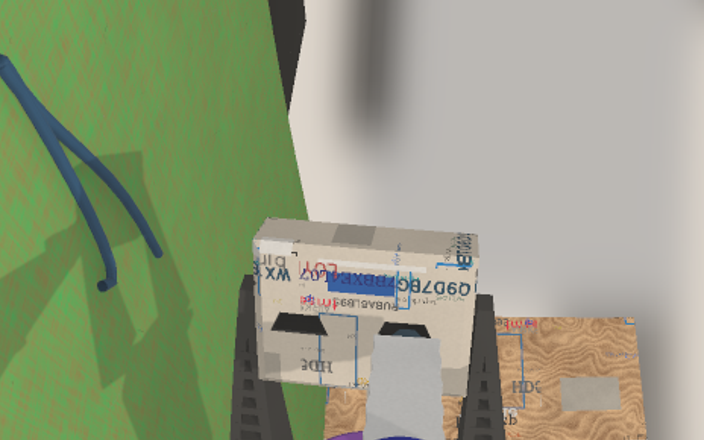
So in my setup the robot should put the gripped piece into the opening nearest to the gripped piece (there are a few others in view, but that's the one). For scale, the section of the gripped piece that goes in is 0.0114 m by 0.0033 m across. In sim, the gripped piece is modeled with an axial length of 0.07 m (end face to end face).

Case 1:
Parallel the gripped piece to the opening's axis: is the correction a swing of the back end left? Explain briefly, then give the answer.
Tip at [407, 331]
30 mm back along its center line: [404, 408]
If it were straight, that would be at [398, 405]
The difference has a component of 5.8 px right
At about 4.99 px/mm, that's 5.8 / 4.99 = 1.2 mm
Its back end leans asin(1.2 / 30) = 2° that way, so its tip points left
=> Yes
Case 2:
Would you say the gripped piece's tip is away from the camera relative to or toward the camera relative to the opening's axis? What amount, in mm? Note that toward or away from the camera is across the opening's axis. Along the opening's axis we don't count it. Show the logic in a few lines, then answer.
Tip at [407, 331], opening at [404, 333]
Gap along the axis ≈ 4.0 mm
Pushed straight in, it lands at [408, 323]
Its miss has a component of 9.8 px toward the camera
Scale that way ≈ 3.56 px/mm
Offset = 9.8 / 3.56 = 2.8 mm
=> Toward, 2.8 mm
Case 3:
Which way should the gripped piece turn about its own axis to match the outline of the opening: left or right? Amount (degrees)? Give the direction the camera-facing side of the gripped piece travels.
Left, 1 degree
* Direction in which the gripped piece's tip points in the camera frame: [-0.10, -0.32, 0.94]
